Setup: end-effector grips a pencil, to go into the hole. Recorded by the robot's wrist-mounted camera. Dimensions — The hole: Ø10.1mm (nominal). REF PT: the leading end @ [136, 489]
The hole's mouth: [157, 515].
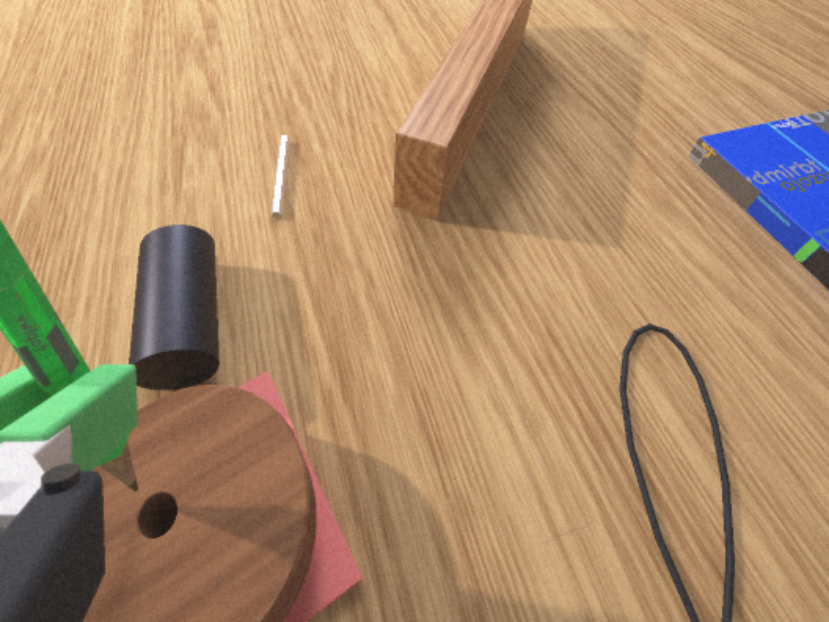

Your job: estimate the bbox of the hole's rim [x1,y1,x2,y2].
[137, 493, 177, 538]
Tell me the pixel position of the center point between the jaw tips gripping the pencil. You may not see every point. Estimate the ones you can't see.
[78, 396]
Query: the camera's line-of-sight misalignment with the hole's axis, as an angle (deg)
22°
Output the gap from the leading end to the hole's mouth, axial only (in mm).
6.3 mm
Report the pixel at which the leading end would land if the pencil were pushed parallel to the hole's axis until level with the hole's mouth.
[144, 495]
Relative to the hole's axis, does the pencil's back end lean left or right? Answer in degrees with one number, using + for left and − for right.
6
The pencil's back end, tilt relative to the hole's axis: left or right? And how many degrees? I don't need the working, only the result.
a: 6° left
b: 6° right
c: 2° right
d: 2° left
a
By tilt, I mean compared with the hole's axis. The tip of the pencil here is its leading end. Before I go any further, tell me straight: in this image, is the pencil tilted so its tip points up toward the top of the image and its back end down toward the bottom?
No
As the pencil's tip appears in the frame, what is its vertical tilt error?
Tip tilted down
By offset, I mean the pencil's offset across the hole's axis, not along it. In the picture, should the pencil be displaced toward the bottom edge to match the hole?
Yes
